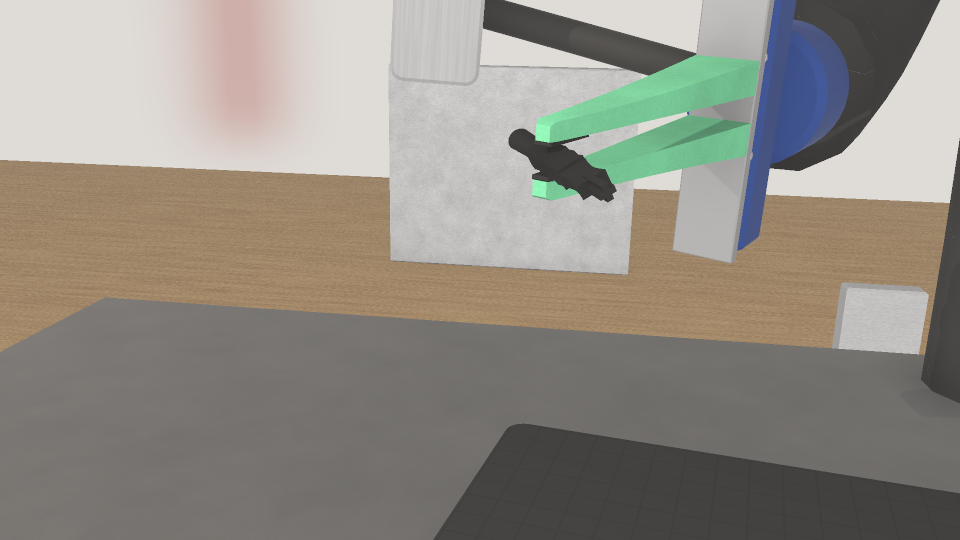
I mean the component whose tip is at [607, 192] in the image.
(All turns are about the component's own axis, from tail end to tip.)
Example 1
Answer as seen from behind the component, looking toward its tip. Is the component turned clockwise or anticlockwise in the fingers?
Clockwise
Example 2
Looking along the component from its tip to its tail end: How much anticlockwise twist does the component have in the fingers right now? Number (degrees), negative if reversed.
+30
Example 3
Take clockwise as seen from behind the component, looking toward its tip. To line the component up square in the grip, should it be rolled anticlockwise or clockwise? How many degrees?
Anticlockwise, 30 deg
